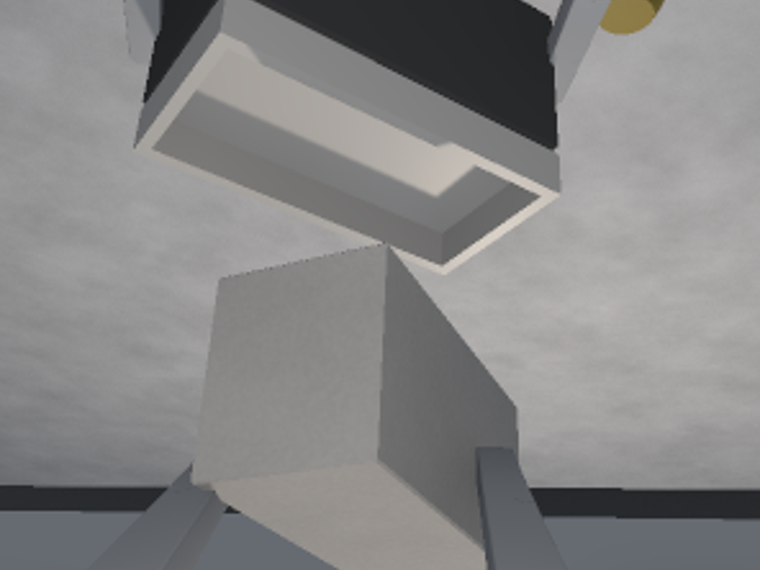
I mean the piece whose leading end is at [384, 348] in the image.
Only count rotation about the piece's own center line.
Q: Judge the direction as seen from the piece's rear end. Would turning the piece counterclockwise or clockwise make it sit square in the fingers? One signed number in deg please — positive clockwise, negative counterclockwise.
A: 22

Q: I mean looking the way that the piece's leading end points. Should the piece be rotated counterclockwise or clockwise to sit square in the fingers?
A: Clockwise

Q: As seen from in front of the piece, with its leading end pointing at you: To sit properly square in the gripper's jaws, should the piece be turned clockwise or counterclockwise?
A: Counterclockwise

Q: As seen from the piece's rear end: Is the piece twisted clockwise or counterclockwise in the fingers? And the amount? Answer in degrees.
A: Counterclockwise, 22 degrees

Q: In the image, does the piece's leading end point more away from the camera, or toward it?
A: Away
